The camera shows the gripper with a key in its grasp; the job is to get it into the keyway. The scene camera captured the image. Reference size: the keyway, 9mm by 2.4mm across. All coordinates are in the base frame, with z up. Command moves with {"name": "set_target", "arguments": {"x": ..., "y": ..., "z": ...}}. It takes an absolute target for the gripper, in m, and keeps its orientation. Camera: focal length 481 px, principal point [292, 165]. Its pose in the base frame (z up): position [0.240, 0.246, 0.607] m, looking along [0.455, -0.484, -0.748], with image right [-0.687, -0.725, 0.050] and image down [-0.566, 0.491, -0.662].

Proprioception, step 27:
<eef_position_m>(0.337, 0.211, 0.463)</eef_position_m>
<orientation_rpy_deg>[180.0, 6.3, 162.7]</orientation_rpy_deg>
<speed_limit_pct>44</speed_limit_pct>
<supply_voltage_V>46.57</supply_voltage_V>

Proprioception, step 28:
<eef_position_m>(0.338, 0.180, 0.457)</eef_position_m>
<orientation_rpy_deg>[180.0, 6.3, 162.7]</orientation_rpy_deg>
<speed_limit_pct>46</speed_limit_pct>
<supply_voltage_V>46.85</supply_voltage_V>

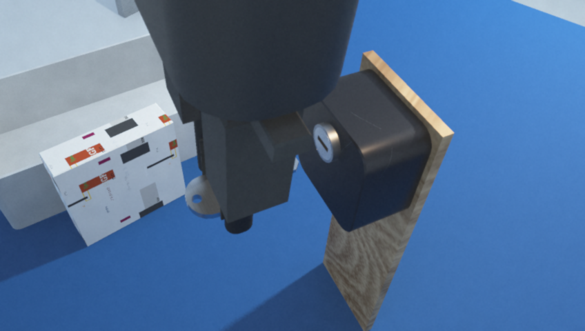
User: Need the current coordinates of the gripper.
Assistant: (0.338, 0.180, 0.457)
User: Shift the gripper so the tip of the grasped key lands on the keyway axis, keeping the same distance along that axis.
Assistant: {"name": "set_target", "arguments": {"x": 0.342, "y": 0.179, "z": 0.458}}
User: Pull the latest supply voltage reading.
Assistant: 46.85 V
